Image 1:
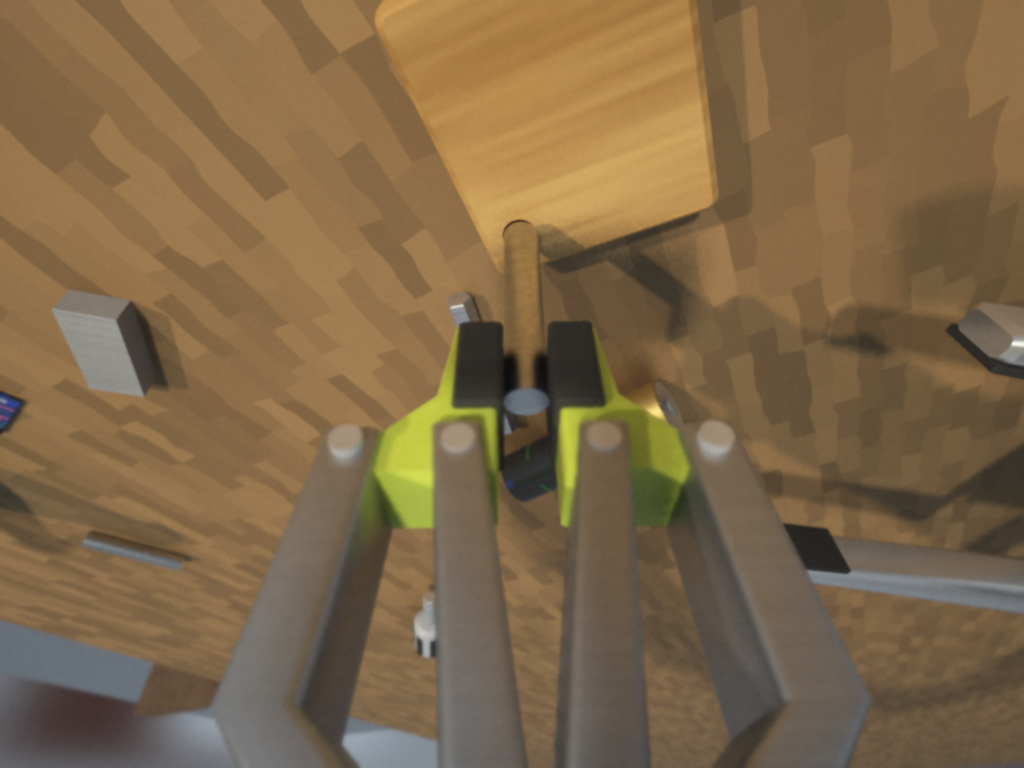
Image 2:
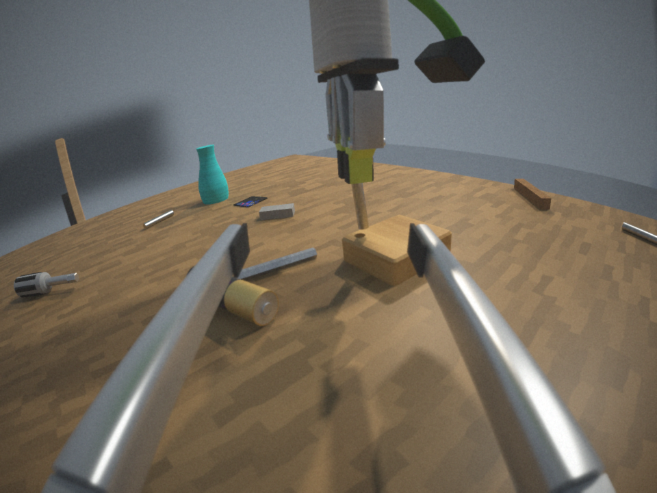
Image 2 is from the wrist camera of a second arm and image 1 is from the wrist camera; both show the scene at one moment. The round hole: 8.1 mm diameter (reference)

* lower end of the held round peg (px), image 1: (521, 236)
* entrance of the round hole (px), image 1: (519, 234)
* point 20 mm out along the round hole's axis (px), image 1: (521, 286)
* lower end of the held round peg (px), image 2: (363, 227)
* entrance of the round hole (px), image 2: (359, 235)
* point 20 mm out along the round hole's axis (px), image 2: (357, 209)
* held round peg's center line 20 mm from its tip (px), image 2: (359, 200)
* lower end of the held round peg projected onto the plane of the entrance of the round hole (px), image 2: (364, 234)
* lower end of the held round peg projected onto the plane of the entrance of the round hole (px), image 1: (520, 222)

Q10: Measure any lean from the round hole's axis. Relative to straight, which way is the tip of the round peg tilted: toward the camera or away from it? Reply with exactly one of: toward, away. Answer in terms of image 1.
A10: toward

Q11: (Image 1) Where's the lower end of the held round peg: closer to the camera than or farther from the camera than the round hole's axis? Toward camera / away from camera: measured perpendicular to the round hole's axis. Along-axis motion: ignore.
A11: closer

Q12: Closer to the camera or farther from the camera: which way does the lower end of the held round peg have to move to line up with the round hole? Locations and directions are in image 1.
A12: farther
